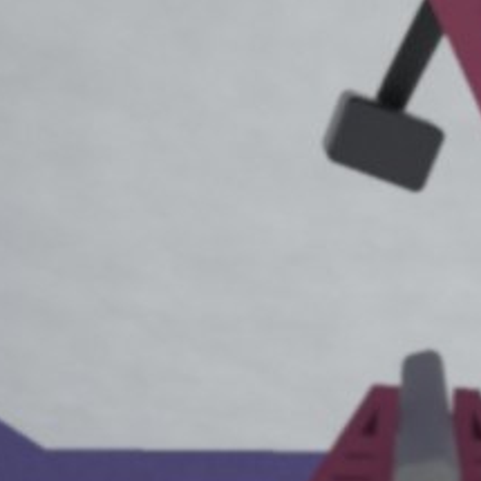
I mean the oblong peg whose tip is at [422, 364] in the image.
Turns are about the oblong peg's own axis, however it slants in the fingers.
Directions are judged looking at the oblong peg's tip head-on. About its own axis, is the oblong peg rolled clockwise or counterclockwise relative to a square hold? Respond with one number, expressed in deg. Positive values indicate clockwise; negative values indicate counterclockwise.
15.7

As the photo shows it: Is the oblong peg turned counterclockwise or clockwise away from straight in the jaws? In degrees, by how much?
15.7° counterclockwise

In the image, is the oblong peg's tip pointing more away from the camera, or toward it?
away
